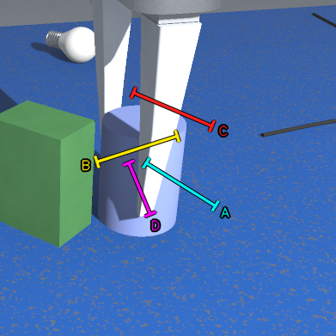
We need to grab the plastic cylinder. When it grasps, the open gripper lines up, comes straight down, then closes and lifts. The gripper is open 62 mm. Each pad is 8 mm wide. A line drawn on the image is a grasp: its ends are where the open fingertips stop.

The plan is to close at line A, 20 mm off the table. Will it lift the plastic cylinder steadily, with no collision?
No
